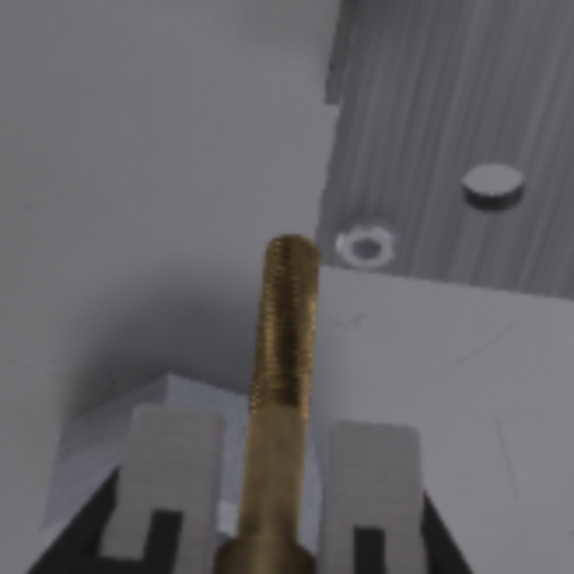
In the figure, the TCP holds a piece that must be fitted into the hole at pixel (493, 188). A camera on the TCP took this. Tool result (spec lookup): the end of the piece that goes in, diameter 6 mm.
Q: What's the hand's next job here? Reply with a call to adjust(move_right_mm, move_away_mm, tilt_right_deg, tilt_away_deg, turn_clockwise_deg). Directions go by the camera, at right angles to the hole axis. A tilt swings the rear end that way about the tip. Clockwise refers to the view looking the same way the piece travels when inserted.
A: adjust(21.0, -5.7, 0, 0, 0)
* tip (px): [292, 252]
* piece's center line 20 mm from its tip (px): [279, 396]
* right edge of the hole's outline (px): [526, 189]
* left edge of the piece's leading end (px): [265, 251]
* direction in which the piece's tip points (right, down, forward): [0.03, -0.73, 0.68]
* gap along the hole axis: 5.0 mm
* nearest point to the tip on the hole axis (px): [494, 221]
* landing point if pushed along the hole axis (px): [295, 220]
